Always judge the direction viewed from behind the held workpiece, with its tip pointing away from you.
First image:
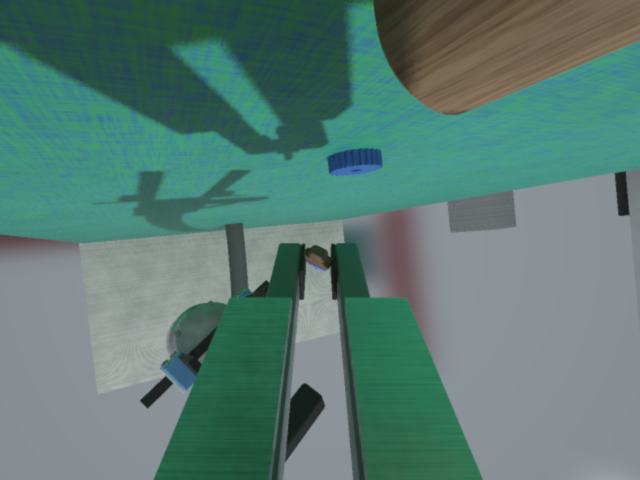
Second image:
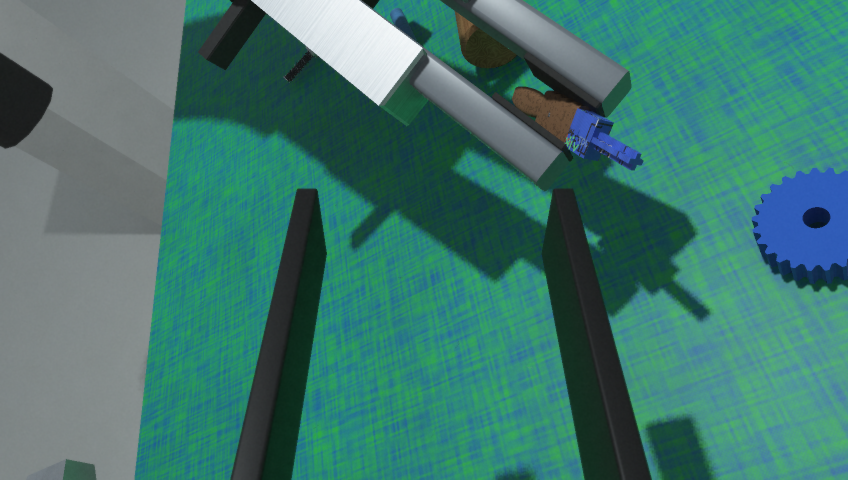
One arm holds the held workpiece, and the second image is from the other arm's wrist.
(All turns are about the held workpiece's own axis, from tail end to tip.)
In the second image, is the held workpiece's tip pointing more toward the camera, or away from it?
toward

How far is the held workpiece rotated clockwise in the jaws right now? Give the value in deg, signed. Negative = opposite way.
25

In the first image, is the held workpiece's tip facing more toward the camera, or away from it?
away
